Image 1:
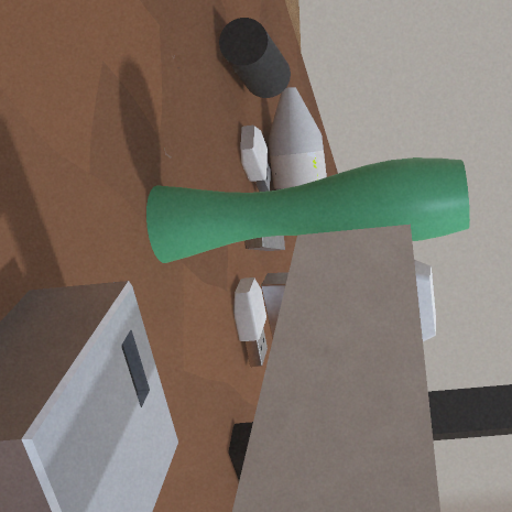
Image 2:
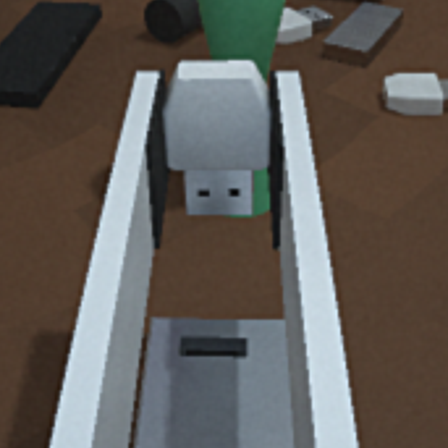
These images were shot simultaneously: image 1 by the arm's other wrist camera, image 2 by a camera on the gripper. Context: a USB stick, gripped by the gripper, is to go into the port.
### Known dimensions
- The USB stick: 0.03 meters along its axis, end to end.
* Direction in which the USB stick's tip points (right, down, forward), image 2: [0.01, 0.85, 0.53]

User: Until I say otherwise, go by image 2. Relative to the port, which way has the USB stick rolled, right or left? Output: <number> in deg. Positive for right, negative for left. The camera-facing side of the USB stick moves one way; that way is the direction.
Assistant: 1

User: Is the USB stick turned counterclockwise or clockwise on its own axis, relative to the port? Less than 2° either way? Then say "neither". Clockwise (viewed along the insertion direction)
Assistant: neither
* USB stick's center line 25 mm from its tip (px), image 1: (405, 302)
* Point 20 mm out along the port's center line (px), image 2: (211, 266)
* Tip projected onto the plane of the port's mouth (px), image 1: (167, 316)

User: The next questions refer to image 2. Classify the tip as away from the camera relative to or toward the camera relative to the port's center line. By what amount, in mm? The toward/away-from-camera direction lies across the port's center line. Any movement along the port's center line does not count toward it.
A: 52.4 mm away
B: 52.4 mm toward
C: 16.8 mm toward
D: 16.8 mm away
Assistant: D
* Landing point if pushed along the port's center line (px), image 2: (220, 283)
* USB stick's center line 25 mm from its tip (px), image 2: (216, 95)
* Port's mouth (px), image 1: (136, 368)

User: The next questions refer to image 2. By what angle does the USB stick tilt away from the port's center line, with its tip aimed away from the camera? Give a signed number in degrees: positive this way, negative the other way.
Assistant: 6

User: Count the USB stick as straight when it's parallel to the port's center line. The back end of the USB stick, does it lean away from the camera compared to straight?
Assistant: No
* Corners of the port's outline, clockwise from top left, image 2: (179, 336), (247, 337), (247, 357), (178, 355)
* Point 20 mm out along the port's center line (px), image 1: (259, 357)
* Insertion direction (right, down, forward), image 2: [0.00, 0.90, 0.43]
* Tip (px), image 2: (219, 207)
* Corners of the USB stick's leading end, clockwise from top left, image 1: (266, 272), (278, 327), (272, 341), (260, 285)
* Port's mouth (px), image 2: (213, 346)
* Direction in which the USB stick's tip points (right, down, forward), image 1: [-0.99, 0.06, 0.15]

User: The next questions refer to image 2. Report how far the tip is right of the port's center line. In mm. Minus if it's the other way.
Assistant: 1.7

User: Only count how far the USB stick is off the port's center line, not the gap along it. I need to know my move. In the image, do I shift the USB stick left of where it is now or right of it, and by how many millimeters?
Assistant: Left of it, 1.7 mm
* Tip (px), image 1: (269, 307)

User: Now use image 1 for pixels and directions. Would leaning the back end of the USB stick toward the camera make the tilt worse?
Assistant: Yes

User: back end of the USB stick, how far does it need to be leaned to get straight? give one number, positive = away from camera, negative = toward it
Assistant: +5°

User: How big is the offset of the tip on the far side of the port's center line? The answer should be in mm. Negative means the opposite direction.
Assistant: 14.7
